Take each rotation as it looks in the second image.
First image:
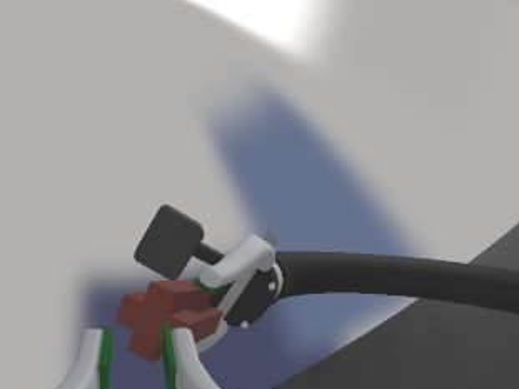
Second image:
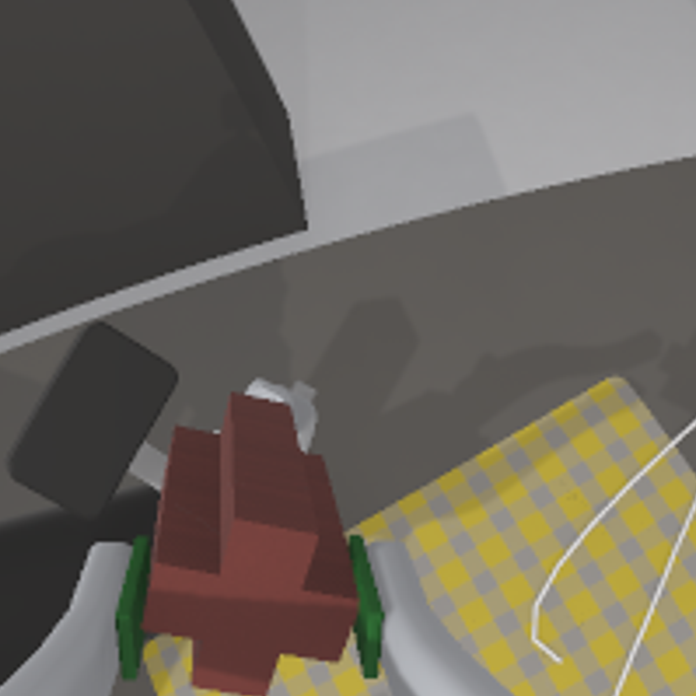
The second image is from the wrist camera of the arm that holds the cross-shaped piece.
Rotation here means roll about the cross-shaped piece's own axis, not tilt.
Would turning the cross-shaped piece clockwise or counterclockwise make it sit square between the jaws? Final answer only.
Counterclockwise

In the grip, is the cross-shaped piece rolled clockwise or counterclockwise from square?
Clockwise
